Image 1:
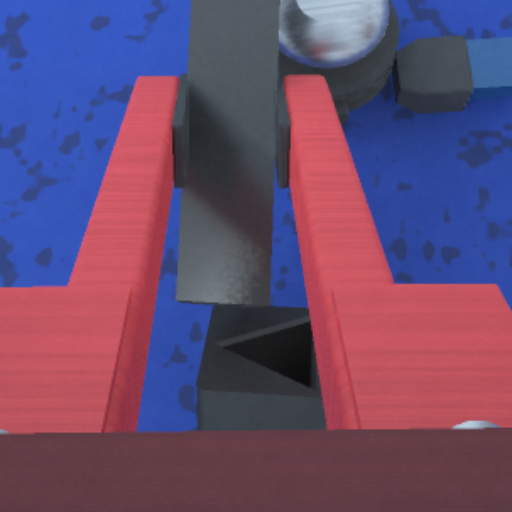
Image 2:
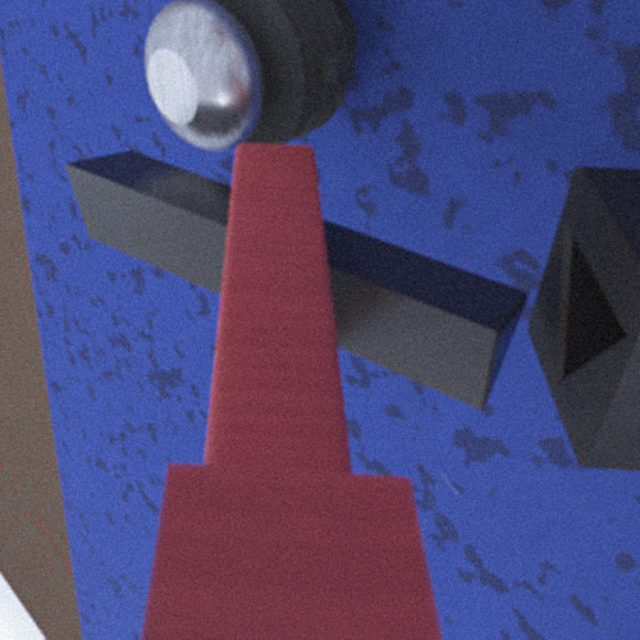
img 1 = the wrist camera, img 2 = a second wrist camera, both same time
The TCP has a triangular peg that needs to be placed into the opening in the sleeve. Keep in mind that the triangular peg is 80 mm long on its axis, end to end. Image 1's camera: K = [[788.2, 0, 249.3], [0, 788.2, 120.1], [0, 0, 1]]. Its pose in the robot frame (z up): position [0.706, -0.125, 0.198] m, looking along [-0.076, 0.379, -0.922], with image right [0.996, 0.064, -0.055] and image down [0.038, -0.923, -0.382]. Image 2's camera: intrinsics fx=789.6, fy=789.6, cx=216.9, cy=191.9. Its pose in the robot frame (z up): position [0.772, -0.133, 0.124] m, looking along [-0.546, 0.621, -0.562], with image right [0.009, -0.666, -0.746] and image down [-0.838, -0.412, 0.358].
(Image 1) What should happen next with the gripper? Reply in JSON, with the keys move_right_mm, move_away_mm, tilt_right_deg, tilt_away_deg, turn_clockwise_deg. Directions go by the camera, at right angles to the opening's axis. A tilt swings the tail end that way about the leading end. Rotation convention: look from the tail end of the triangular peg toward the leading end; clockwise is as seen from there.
{"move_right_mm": 10.4, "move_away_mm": -5.3, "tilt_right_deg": -1, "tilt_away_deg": -31, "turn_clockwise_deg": 18}
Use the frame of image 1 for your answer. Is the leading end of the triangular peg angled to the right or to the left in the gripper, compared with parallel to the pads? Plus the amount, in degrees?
left, 3 degrees
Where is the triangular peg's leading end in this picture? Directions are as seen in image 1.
(230, 304)
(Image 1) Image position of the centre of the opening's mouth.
(281, 347)
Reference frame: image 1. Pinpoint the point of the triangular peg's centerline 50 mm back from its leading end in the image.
(240, 63)
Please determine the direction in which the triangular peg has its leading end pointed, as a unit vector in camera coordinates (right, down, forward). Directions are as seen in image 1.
[-0.04, 0.99, -0.15]
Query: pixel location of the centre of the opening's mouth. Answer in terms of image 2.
(579, 313)
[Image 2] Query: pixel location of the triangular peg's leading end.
(505, 346)
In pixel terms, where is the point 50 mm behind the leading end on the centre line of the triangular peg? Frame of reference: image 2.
(221, 233)
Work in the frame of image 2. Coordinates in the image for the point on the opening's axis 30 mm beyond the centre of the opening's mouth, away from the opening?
(352, 302)
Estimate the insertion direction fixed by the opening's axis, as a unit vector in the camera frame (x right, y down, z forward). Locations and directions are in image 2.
[1.00, 0.04, -0.05]
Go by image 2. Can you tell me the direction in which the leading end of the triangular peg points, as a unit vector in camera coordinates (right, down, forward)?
[0.83, 0.30, -0.47]
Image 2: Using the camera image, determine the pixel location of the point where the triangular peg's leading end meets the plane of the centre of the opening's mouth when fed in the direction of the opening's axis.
(550, 348)
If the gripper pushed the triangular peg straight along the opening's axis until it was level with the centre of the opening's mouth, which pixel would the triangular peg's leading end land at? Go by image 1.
(230, 330)
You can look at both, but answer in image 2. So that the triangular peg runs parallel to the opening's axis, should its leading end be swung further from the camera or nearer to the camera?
further
